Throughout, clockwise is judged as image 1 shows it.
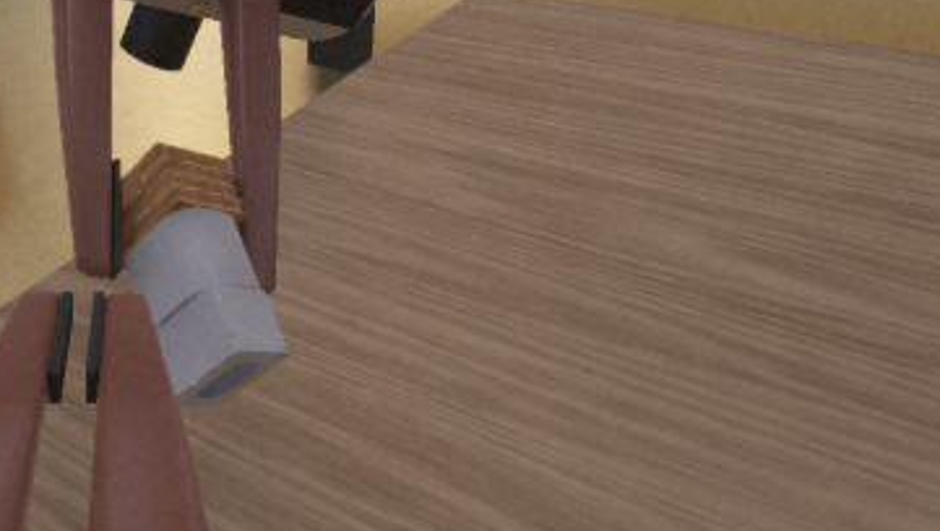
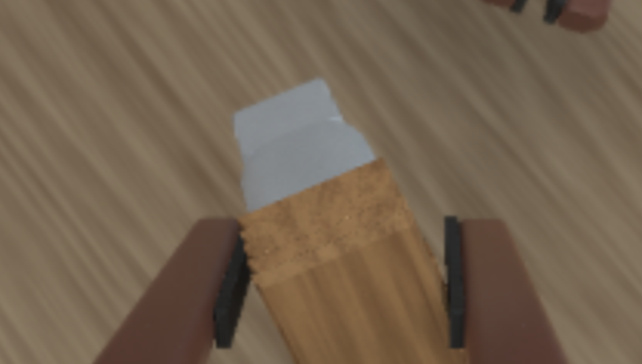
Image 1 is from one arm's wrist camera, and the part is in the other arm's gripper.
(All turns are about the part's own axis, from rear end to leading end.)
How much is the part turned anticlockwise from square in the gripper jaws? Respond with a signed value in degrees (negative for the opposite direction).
-19
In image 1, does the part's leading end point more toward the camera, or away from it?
Toward
